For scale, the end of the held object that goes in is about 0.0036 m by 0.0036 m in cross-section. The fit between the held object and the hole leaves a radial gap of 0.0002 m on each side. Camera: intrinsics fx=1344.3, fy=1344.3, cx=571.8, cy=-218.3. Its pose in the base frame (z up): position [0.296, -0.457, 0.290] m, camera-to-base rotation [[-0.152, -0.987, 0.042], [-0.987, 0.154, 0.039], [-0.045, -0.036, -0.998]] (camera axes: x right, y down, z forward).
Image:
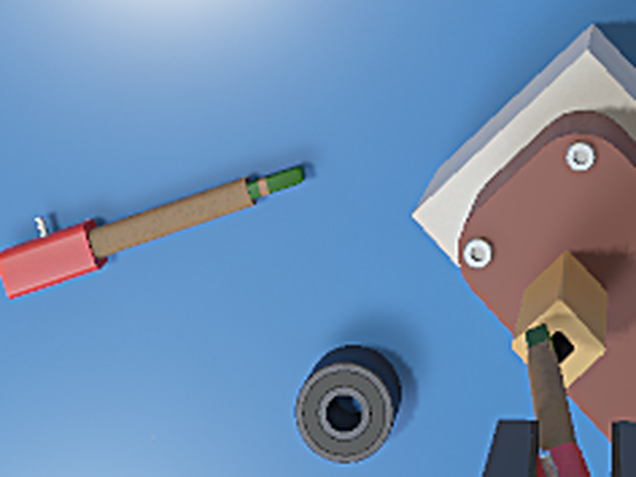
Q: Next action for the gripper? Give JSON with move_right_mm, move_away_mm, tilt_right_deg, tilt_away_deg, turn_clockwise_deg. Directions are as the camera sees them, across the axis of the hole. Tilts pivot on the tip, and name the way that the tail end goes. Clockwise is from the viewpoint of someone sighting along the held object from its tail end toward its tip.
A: {"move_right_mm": 3.3, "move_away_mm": 2.4, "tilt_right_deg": -8, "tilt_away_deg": 1, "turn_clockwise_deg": -22}
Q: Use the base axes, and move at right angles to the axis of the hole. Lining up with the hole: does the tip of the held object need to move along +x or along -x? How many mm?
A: -x, 3.4 mm
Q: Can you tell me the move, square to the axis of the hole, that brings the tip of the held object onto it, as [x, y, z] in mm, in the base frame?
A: [-3.4, -2.4, 0.0]
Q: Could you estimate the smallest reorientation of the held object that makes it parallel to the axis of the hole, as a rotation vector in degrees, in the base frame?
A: [-8, 2, 0]
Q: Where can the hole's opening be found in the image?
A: [558, 347]
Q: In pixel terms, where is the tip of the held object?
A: [538, 335]
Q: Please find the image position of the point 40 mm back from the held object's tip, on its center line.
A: [561, 459]
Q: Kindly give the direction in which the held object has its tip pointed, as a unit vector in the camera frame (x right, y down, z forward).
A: [-0.10, 0.03, 1.00]
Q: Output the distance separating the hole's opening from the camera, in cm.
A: 22.6 cm
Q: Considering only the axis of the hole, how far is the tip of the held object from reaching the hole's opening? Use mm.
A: 3.2 mm
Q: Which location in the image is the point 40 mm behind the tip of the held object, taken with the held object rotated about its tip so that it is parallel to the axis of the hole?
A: [515, 457]
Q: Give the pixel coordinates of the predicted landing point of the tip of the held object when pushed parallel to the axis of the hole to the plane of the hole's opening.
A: [539, 328]
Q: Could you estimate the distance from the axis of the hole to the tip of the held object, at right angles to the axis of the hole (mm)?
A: 4.1 mm
